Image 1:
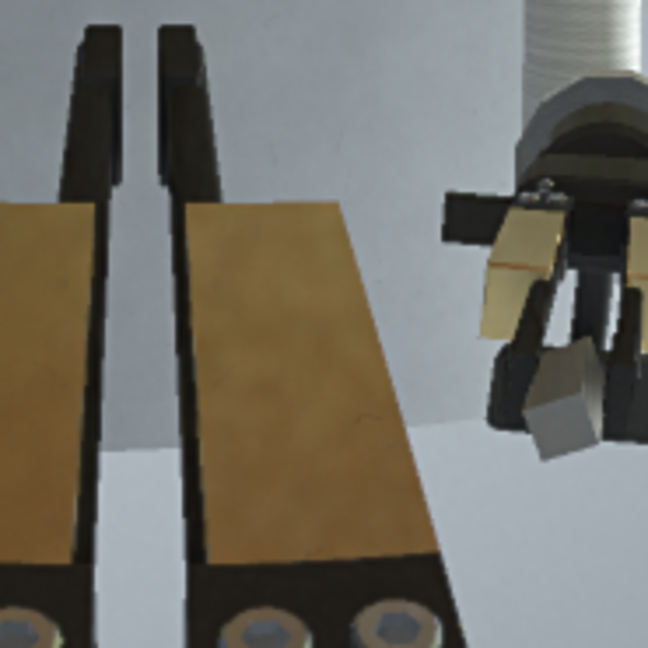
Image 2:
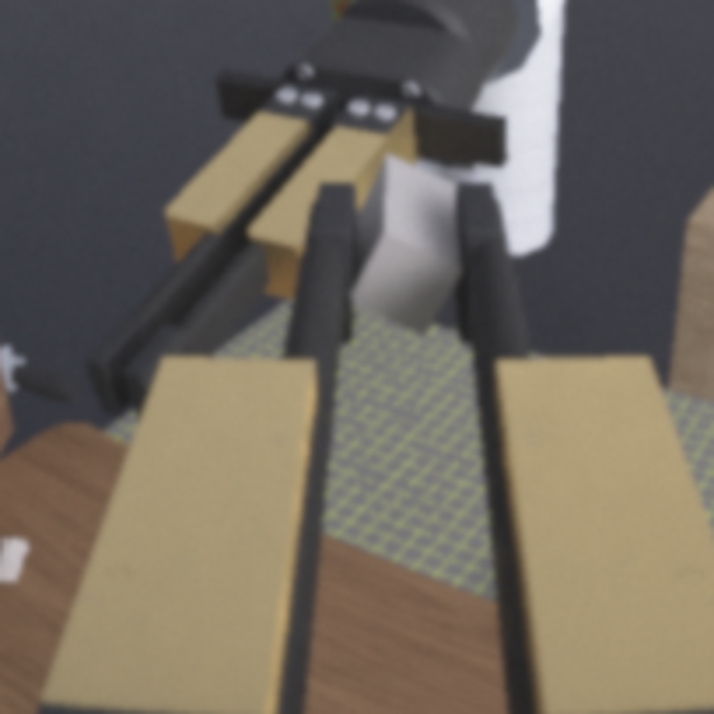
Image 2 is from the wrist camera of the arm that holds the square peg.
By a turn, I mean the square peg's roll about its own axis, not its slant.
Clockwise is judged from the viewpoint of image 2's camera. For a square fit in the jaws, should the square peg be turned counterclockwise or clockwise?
Counterclockwise
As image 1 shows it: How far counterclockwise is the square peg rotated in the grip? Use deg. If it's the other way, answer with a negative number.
26
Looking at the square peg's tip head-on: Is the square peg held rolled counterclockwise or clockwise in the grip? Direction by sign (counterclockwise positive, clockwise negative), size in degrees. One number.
26
